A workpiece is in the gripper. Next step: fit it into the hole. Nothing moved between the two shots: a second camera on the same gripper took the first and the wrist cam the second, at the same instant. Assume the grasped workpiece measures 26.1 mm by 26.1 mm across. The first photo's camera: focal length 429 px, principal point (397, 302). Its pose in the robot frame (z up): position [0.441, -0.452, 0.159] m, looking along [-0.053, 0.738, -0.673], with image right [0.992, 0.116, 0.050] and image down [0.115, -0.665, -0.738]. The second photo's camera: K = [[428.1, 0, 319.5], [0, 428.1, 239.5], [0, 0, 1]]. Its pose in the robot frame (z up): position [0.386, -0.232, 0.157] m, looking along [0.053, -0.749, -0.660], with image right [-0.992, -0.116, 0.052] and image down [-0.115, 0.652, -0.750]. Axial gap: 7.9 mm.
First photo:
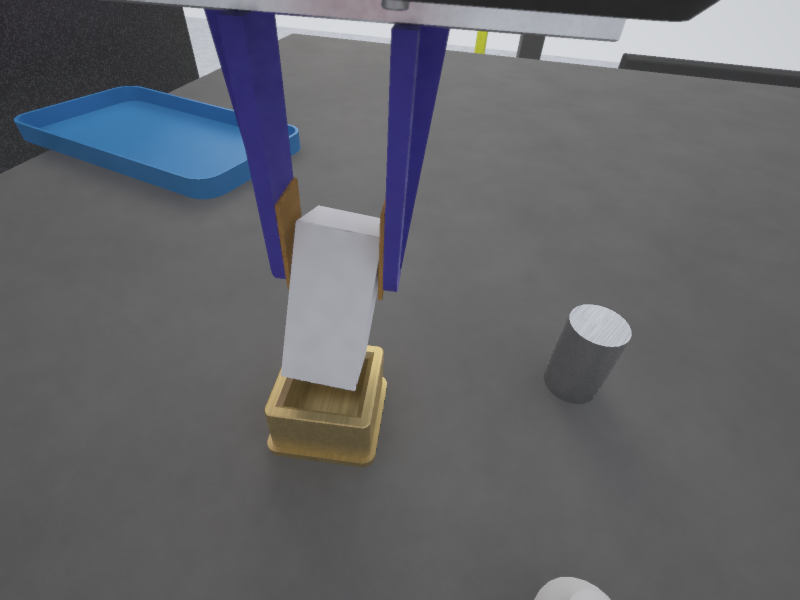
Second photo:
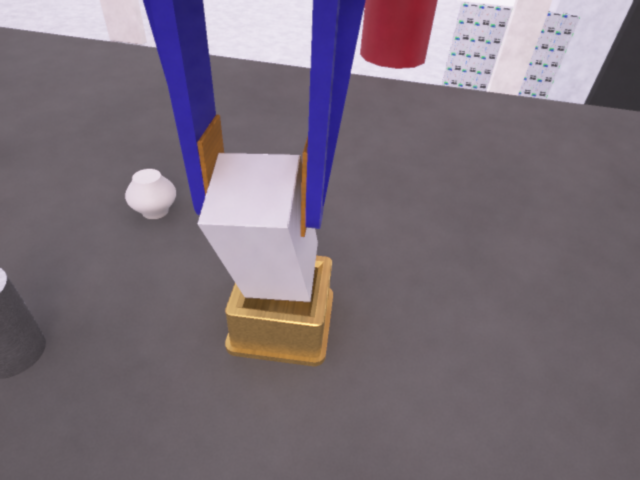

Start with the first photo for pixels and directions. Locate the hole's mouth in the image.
(327, 377)
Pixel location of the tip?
(326, 364)
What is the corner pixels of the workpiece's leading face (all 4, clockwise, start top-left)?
(301, 341), (365, 354), (354, 391), (280, 376)
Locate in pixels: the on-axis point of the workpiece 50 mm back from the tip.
(345, 235)
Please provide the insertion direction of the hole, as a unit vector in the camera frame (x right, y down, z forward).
[-0.05, 0.74, 0.67]
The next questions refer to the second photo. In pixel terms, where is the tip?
(282, 269)
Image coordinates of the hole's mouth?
(282, 283)
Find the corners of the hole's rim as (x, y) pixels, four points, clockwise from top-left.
(257, 256), (318, 264), (310, 312), (241, 304)
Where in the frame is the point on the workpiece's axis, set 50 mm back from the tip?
(254, 197)
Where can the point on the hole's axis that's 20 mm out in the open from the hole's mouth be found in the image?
(281, 247)
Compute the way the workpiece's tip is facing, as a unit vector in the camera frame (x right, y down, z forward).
[0.09, 0.49, 0.86]
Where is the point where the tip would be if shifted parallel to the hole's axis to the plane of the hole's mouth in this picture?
(282, 282)
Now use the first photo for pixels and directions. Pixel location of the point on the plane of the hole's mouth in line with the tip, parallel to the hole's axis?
(327, 378)
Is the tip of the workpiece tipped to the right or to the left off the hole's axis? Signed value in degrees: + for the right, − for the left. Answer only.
-12
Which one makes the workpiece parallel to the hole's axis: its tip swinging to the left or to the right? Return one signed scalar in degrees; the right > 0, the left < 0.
+12
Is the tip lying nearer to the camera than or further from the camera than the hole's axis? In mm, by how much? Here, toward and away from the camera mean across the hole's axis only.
0 mm
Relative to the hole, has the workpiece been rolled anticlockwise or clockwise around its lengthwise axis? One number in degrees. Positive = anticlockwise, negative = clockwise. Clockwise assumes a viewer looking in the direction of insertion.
0
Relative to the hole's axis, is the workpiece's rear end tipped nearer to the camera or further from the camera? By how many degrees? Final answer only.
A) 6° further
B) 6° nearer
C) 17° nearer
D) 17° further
D
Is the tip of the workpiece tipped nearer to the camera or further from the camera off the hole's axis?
Nearer
